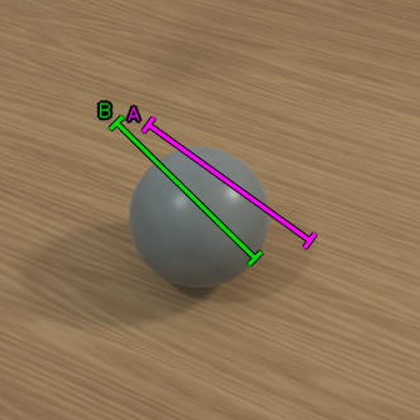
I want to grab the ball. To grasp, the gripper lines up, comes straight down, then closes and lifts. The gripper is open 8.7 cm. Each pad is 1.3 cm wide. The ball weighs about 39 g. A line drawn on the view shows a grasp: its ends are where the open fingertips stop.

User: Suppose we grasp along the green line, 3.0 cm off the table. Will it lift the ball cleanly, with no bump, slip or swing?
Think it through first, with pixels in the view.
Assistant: Open fingertips: [116, 123] and [255, 258]
Way in: clear.
The fingers overlap it by 2.0 cm from their tips.
Width at the pads: 4.8 cm
Once gripped, the pads press on it about 10° from head-on.
Weight: about 39 g
Center of mass: [199, 217], 0.1 cm horizontally from the middle of where it's gripped
The pads can hold that.
Answer: Yes.
